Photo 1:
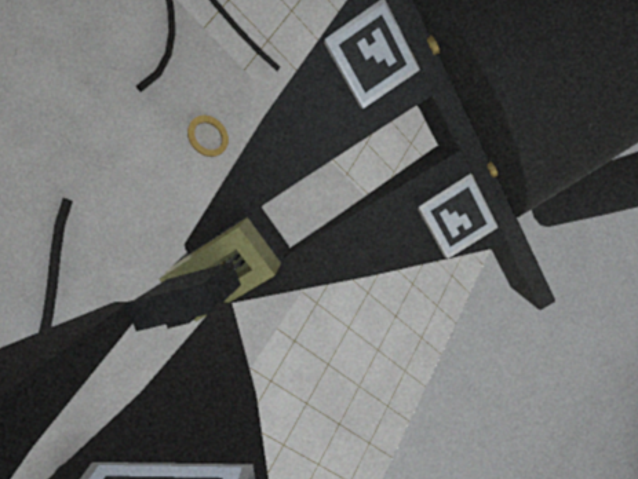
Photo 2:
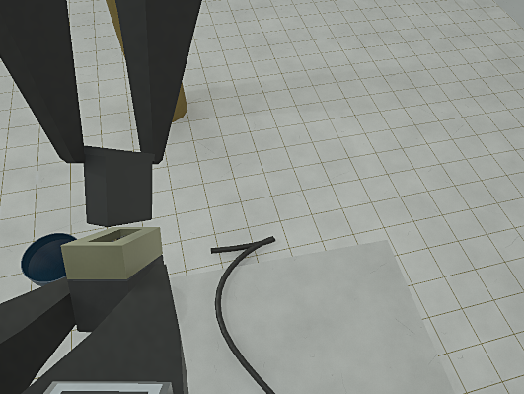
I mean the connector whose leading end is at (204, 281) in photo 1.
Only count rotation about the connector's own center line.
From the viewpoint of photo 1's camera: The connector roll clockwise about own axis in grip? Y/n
No
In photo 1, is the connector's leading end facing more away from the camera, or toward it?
Away
